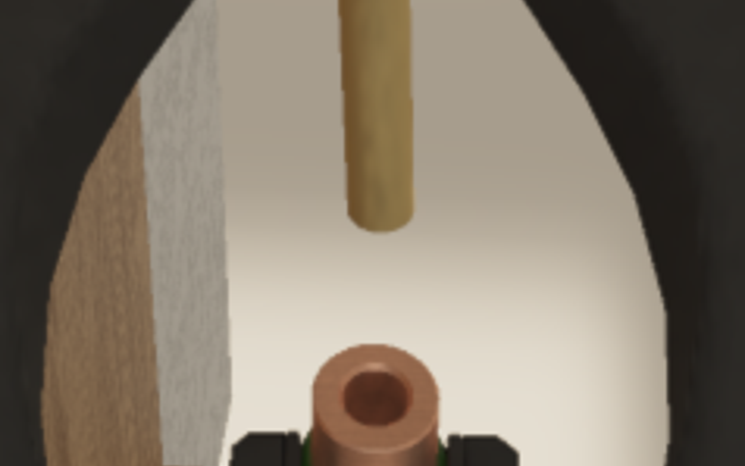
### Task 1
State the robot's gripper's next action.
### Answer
Tilt the gripped tube's tail end 3° to the right, pivoting on its tip. Shift the gripped tube 4.5 mm toward the viewer. Then guide it straight in.

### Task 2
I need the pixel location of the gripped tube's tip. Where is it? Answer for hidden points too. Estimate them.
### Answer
(380, 208)

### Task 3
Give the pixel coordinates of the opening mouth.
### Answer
(375, 394)

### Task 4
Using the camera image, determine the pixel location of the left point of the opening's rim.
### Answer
(342, 392)

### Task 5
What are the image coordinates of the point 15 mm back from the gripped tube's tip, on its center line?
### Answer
(377, 111)

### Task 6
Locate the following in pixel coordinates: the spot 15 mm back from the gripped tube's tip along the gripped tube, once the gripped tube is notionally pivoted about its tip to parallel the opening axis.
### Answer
(383, 113)

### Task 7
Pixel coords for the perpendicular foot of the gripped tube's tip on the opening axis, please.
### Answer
(380, 235)

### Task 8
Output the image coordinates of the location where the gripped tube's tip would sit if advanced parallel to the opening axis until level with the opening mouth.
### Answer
(375, 365)
